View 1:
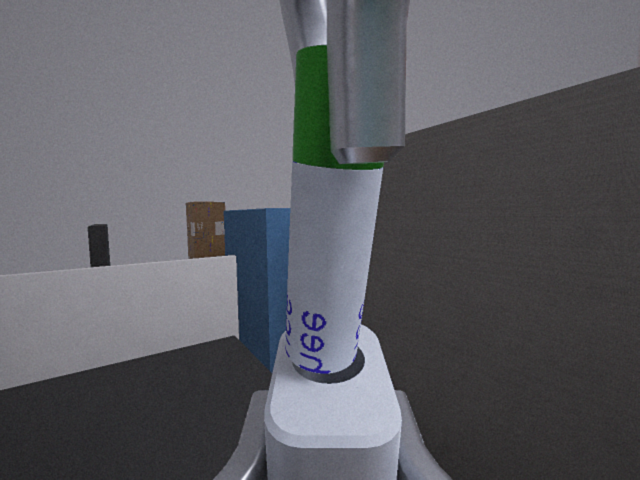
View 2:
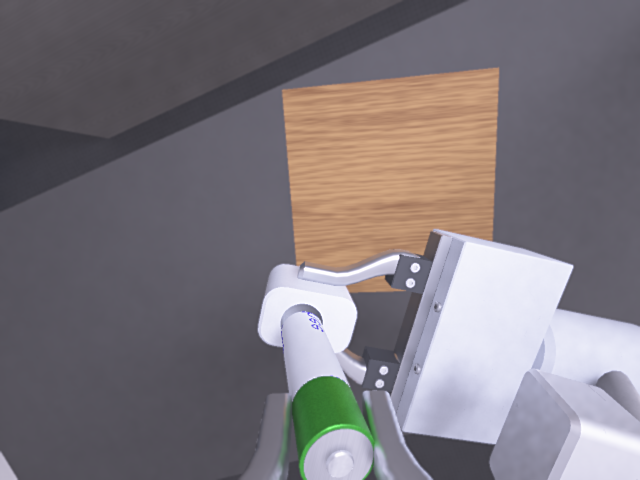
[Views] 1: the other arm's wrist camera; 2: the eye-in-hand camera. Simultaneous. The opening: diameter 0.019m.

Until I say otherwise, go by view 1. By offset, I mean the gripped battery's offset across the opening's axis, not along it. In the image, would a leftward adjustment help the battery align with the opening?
No
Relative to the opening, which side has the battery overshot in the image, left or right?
Left
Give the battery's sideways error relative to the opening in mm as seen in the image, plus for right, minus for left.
-1.9 mm
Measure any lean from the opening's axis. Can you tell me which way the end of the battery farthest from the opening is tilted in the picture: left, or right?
Right
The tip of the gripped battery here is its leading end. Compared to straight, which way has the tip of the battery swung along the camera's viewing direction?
Away from the camera
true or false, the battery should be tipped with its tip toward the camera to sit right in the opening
true
